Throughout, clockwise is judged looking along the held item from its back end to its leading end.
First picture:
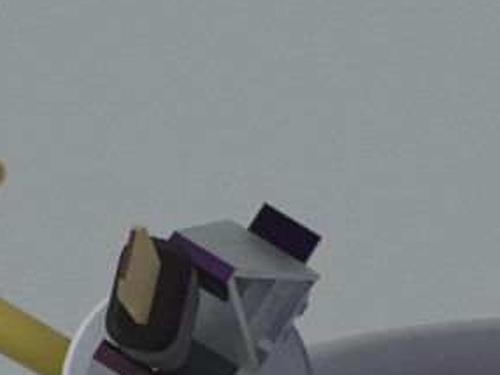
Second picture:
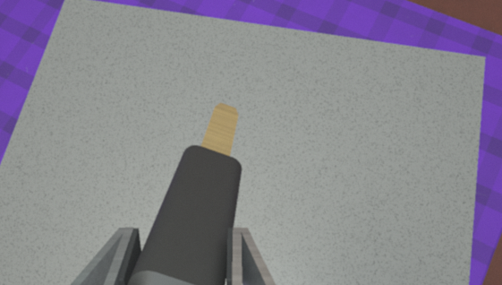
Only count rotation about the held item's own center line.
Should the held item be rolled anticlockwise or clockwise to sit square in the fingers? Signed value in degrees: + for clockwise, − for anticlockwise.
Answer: -19

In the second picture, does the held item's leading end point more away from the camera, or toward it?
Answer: Away
